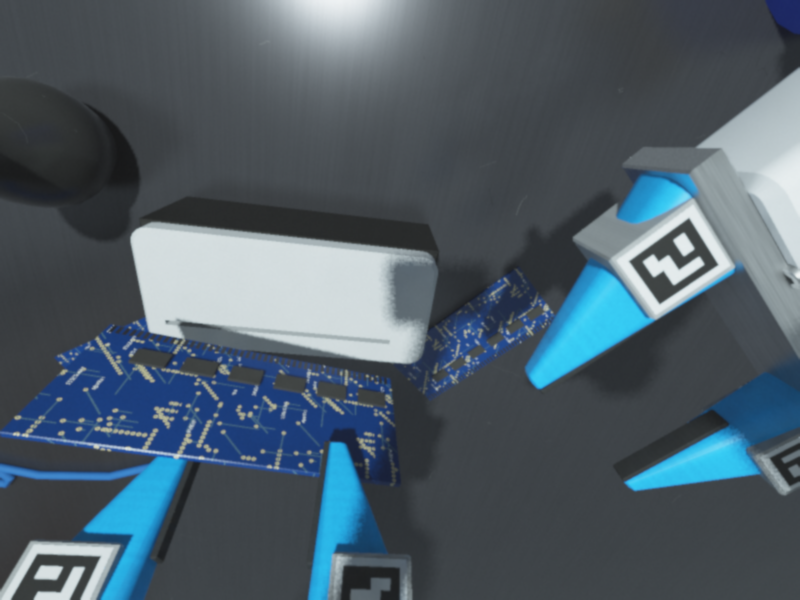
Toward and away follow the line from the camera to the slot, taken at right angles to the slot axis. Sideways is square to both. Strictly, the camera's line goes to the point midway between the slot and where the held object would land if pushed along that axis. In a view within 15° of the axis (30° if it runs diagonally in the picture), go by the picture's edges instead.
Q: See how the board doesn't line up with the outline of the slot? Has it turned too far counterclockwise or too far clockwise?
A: clockwise

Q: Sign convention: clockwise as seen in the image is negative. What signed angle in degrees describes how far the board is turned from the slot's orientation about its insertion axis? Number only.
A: -11

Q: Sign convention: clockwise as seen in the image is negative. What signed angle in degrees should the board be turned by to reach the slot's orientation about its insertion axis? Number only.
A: 11

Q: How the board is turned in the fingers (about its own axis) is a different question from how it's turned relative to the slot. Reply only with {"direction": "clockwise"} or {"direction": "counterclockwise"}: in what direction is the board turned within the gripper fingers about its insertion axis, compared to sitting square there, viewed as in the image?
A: {"direction": "clockwise"}

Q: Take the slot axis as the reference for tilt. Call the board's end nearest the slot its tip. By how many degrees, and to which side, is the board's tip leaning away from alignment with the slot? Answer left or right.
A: 4 degrees, left

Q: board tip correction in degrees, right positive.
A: 4

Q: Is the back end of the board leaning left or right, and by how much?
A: Right, 4°

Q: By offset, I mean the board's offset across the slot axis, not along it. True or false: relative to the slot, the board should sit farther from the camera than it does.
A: True
